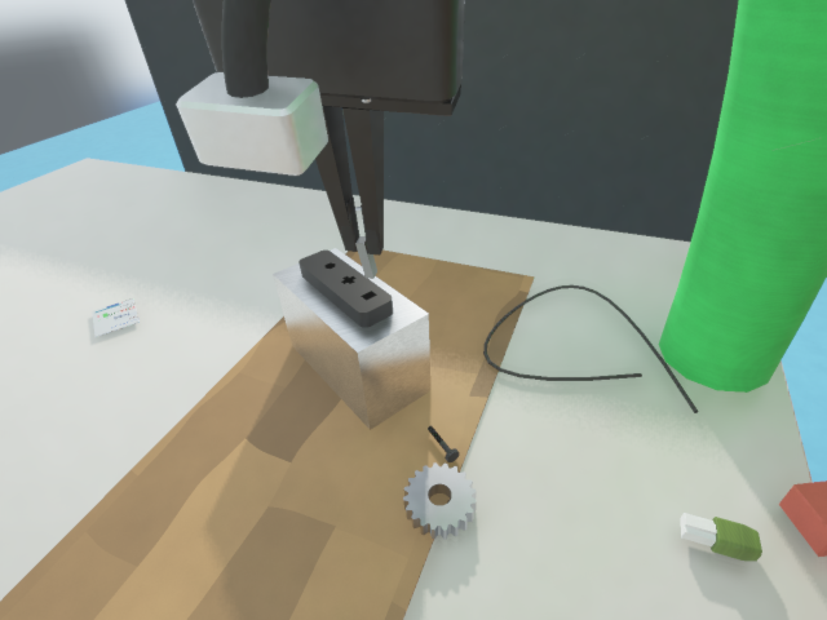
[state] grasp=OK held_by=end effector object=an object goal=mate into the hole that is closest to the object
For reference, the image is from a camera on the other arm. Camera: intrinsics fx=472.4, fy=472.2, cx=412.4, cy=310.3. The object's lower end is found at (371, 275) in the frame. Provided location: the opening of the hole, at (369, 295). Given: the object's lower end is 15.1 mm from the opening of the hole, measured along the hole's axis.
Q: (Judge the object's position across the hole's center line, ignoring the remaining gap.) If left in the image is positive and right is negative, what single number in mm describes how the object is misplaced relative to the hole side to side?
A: -3 mm
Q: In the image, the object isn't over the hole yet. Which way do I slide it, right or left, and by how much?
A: Left, 3 mm
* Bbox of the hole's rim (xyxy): [360, 290, 377, 300]
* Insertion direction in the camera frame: [0.05, 0.79, 0.61]
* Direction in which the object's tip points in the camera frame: [0.16, 0.75, 0.64]
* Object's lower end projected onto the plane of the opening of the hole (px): (374, 294)
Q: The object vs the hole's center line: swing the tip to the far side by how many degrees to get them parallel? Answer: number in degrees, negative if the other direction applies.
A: -2
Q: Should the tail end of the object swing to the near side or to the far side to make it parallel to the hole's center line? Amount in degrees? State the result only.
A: Far side, 2°
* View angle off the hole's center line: 55°
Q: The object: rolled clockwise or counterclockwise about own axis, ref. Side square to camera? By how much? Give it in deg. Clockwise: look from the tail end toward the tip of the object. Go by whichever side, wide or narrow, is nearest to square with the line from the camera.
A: Hard to tell from this view: probably between 34° clockwise and 9° counterclockwise. A closer look or another angle would help.
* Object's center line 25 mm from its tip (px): (362, 242)
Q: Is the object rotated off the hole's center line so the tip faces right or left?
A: Right
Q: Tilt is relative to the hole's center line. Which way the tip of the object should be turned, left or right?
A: It should be turned to the left.
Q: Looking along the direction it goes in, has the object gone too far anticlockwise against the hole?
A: Yes
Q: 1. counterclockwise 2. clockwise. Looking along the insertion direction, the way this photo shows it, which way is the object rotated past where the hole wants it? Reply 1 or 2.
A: 1
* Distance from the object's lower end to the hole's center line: 3 mm
